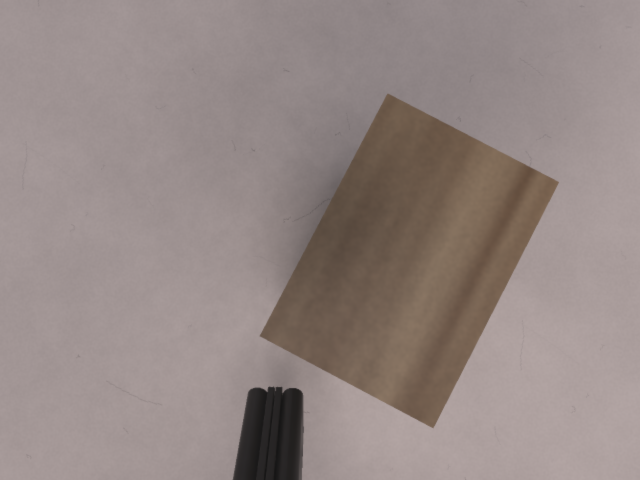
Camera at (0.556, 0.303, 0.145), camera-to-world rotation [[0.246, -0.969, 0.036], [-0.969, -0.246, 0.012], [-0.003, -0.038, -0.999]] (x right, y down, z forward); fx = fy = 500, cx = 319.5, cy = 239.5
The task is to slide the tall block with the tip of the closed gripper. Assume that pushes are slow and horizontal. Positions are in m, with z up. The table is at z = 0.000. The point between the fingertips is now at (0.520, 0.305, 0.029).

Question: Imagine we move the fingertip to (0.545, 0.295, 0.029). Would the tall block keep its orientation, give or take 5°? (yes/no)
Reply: yes
